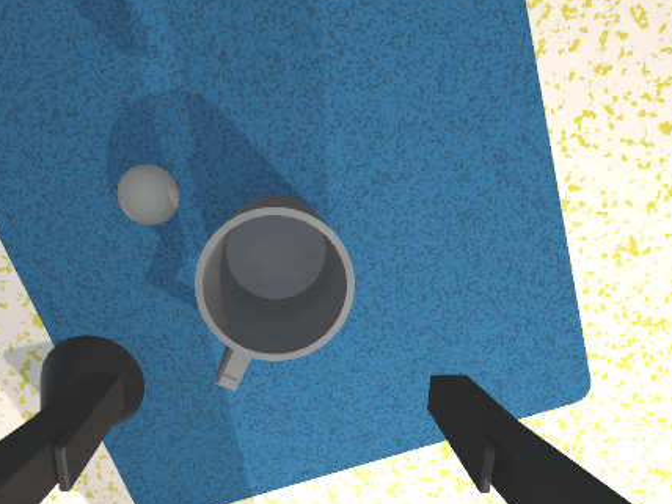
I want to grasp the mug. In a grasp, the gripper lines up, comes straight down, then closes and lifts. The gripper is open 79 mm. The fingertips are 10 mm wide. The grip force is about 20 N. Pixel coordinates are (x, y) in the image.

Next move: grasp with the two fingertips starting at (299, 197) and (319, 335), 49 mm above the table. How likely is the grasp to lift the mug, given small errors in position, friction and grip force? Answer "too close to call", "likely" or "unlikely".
too close to call
